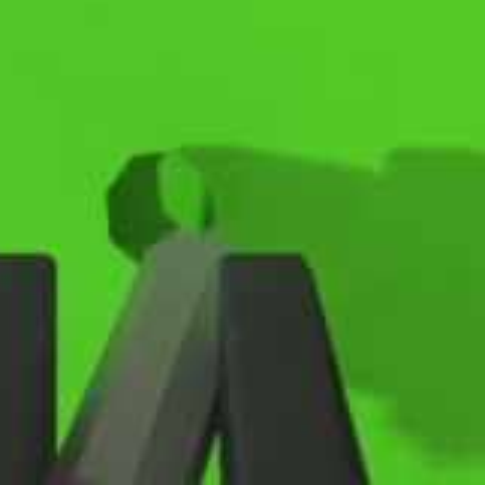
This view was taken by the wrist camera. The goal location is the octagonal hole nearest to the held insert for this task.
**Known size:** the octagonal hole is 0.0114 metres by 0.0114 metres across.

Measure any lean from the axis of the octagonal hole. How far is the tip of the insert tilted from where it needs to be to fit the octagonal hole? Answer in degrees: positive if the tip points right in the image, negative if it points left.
+18°
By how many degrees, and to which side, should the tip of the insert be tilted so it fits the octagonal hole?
18° to the left
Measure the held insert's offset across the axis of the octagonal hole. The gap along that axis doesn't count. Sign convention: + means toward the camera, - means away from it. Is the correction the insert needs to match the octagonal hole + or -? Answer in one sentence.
The correction is +.
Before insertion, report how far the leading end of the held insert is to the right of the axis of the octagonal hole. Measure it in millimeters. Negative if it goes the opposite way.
4.0
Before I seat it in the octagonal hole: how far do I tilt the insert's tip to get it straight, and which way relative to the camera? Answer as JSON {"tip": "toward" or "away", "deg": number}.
{"tip": "away", "deg": 18}
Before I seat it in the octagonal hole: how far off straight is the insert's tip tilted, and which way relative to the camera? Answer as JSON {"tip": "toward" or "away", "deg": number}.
{"tip": "toward", "deg": 18}
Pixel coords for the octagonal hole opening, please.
(159, 210)
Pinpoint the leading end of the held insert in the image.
(200, 280)
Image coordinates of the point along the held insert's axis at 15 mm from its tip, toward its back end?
(155, 401)
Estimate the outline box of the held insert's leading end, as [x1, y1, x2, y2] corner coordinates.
[152, 231, 248, 329]
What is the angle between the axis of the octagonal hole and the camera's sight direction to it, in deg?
19°
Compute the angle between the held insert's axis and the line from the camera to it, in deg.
42°
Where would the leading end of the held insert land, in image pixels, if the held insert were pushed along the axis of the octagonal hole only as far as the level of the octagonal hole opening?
(197, 245)
